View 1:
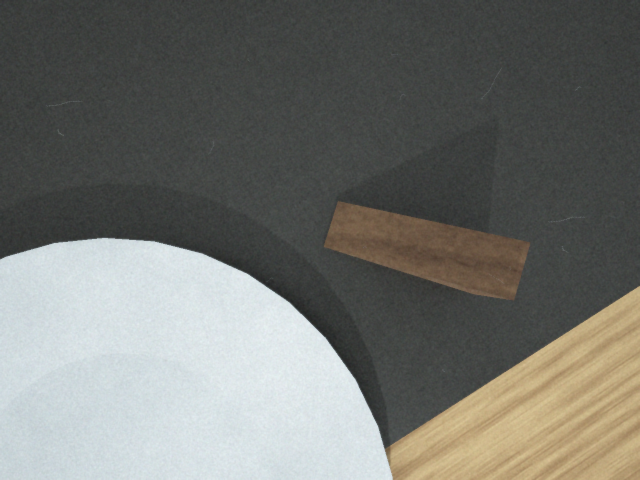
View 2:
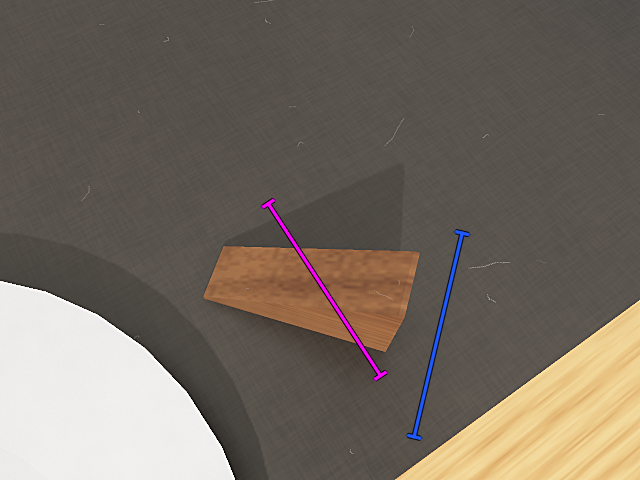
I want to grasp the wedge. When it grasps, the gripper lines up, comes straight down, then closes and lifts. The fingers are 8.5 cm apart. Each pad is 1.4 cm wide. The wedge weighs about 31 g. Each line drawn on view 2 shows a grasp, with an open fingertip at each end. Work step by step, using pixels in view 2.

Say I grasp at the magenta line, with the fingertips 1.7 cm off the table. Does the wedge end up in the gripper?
Open fingertips: (268, 203) and (380, 375)
Way in: clear.
The fingers overlap it by 2.9 cm from their tips.
They meet a corner or a slope.
That's too steep for friction to hold.
Answer: No.
